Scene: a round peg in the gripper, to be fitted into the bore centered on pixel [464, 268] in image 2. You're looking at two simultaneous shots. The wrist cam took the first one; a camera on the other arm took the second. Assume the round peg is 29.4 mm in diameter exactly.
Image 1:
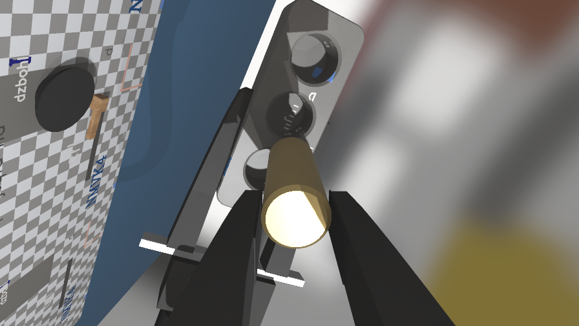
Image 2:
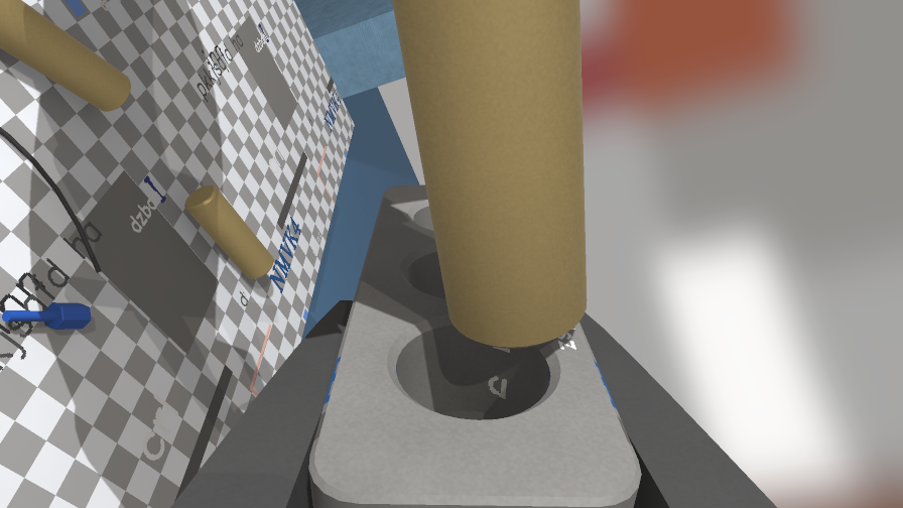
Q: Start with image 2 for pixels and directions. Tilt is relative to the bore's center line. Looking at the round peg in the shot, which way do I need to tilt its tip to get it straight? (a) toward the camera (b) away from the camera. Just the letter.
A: a

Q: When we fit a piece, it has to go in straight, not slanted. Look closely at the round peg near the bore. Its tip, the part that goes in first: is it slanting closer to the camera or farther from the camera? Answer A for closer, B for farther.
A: B

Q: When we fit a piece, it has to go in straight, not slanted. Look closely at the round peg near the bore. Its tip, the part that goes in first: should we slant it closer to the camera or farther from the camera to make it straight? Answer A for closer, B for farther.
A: A

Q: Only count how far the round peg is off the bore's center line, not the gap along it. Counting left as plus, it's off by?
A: -12.9 mm

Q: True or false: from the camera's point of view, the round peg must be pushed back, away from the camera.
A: True

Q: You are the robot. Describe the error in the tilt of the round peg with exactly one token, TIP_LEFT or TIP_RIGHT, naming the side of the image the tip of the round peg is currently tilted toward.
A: TIP_RIGHT

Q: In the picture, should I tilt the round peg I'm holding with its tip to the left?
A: Yes
